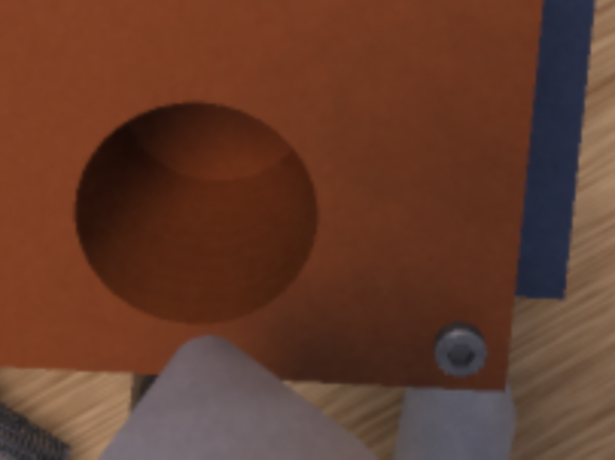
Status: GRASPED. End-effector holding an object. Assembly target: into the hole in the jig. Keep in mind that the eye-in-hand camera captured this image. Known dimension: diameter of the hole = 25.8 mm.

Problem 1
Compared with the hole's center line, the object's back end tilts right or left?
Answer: right

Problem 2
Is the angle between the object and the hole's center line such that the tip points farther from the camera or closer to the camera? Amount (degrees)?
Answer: farther, 7 deg

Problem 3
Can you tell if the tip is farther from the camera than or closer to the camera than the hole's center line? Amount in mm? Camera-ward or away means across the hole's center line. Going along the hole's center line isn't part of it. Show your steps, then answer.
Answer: Tip at (206, 371), hole at (196, 215)
Gap along the axis ≈ 25.6 mm
Pushed straight in, it lands at (228, 196)
Its miss has a component of 22.8 px closer to the camera
Scale that way ≈ 8.64 px/mm
Offset = 22.8 / 8.64 = 2.6 mm
=> closer, 2.6 mm

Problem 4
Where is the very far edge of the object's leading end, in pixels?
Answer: (201, 406)

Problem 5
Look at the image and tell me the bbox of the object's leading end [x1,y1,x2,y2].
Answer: [168, 335, 242, 406]

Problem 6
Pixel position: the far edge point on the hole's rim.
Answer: (180, 323)

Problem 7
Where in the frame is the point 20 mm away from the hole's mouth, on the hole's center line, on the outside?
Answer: (173, 347)

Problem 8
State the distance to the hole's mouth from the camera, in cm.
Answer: 13.4 cm
